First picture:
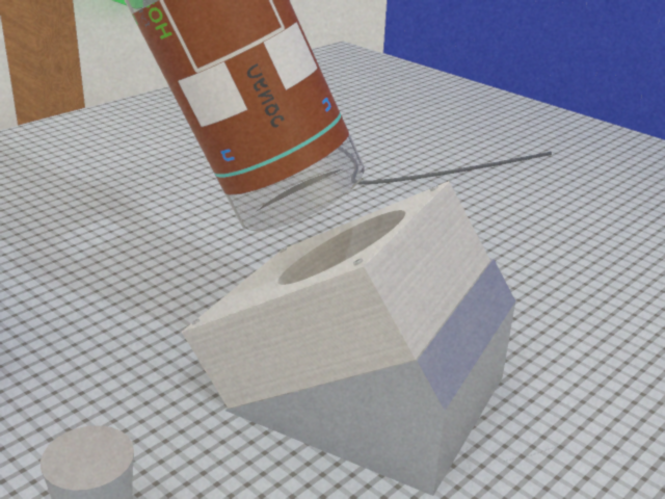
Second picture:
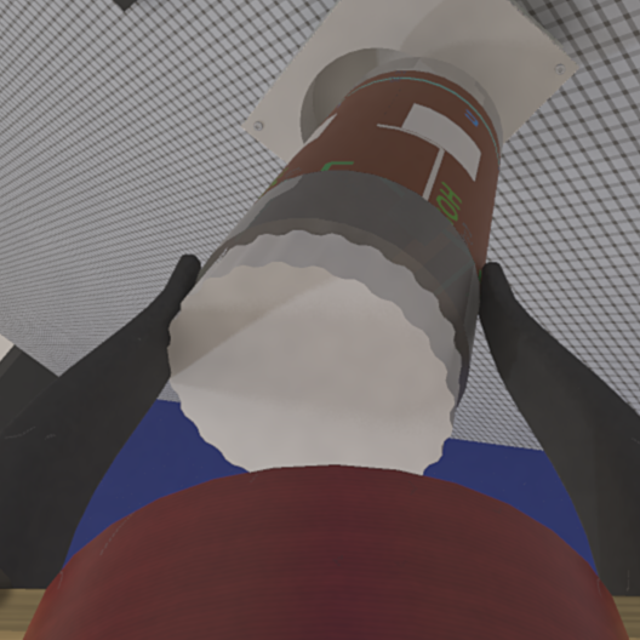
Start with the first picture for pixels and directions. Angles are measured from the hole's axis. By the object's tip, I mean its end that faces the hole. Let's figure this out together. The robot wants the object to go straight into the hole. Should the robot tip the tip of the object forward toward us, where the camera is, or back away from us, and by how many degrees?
Forward toward us, 9 degrees.
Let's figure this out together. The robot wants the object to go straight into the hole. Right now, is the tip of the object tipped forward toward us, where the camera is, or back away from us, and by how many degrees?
Back away from us, 9 degrees.
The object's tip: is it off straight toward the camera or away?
Away, by 9°.
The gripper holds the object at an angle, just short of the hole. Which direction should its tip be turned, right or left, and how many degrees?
Right, 3 degrees
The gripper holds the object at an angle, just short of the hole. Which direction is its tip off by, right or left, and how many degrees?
Left, 3 degrees
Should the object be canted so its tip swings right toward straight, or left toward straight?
Right
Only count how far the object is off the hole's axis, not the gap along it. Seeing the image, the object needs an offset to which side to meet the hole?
The right
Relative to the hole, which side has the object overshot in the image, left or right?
Left
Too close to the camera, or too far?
Too far.
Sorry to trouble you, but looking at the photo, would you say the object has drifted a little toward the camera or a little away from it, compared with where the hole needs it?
away
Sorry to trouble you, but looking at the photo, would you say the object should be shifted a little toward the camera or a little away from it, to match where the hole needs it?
toward
